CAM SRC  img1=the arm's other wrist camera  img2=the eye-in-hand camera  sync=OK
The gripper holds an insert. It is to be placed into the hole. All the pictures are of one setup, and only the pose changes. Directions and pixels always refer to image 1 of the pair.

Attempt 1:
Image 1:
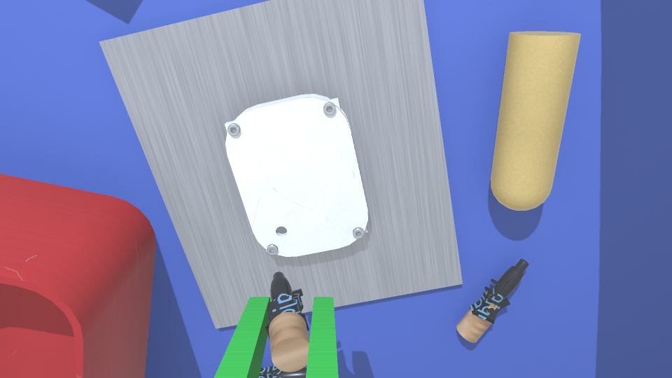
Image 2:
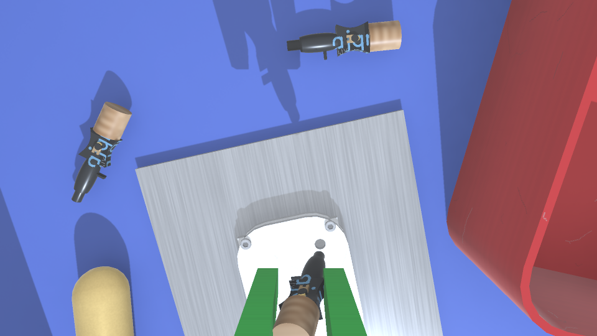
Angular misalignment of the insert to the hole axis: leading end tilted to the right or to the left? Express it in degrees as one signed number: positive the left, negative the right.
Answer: +10
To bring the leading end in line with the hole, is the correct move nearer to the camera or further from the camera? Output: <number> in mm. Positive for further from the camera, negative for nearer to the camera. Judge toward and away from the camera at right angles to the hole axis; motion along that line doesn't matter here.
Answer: -5
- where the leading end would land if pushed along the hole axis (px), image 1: (285, 242)
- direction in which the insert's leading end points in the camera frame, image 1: [-0.21, -0.27, 0.94]
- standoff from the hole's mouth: 23 mm

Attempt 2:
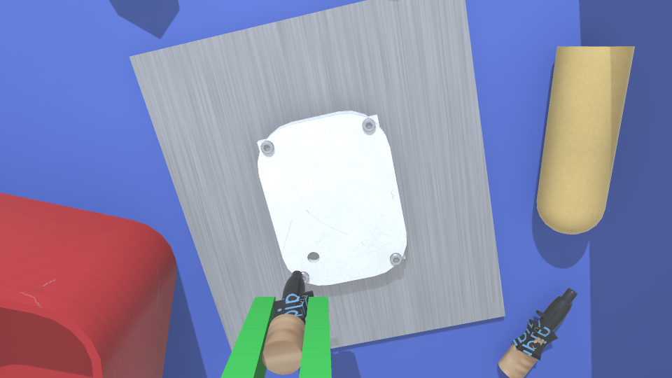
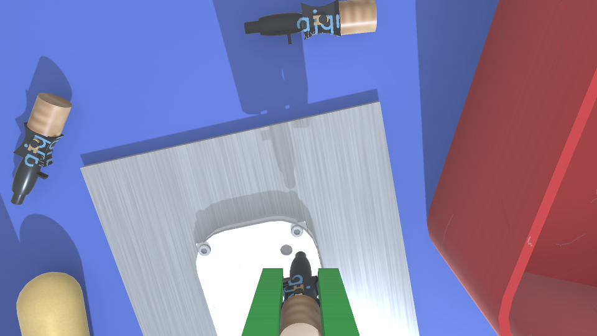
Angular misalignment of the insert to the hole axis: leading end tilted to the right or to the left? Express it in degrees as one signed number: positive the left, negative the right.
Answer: 0
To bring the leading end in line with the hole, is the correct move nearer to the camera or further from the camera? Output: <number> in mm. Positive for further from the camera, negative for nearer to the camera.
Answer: -3
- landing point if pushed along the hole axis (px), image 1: (299, 263)
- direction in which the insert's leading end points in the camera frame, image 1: [0.00, -0.30, 0.95]
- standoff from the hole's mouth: 9 mm
